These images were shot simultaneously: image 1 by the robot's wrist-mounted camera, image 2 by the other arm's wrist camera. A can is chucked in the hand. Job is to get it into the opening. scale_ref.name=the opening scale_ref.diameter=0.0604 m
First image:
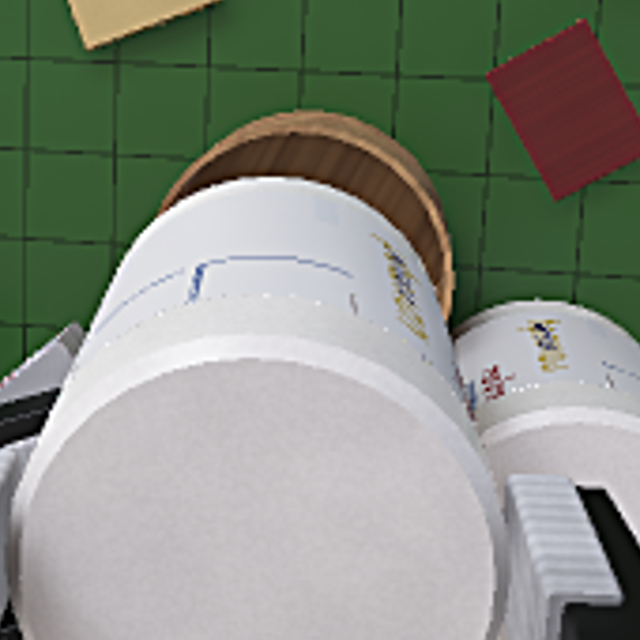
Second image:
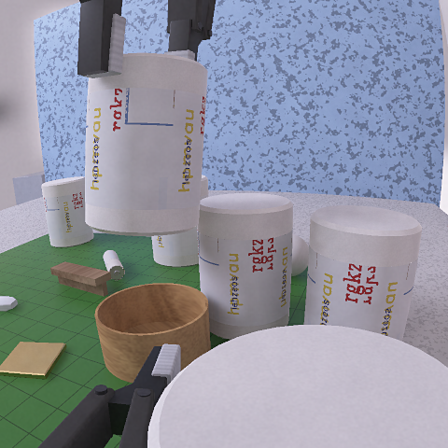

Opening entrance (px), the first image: [296, 279]
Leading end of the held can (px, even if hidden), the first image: [272, 338]
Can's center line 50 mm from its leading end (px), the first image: [263, 465]
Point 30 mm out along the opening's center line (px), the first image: [281, 314]
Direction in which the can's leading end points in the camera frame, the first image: [0.06, -0.26, 0.96]
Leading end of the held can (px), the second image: [142, 223]
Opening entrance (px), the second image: [151, 305]
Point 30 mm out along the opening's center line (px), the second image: [145, 254]
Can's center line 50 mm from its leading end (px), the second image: [145, 125]
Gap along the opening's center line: 46 mm
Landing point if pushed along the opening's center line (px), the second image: [151, 305]
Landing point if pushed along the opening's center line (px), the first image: [296, 279]
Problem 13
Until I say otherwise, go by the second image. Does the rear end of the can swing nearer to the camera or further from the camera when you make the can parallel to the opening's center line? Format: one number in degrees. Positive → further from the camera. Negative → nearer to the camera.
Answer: -1
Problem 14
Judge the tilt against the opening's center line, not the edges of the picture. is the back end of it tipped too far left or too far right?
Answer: right
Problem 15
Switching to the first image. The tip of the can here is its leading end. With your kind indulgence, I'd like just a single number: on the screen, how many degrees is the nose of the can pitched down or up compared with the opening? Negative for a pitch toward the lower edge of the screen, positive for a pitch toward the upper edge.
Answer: +5°
